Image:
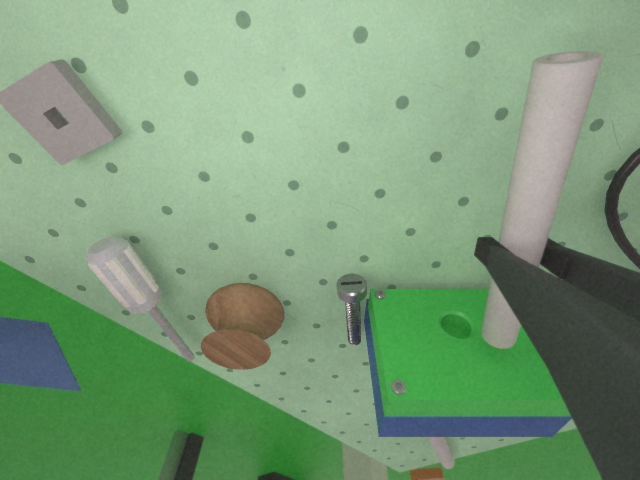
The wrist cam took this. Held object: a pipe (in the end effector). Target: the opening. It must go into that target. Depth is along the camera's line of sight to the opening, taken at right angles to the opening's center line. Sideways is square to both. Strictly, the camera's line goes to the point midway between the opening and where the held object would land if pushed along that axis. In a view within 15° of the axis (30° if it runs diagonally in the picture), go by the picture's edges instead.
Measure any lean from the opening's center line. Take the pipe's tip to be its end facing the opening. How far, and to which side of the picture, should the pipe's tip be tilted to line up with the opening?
8° to the left

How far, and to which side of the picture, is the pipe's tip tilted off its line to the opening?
8° to the right

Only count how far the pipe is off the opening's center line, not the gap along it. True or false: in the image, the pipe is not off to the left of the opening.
True

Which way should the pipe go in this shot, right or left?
It should go left.

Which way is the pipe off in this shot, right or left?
It's off to the right.
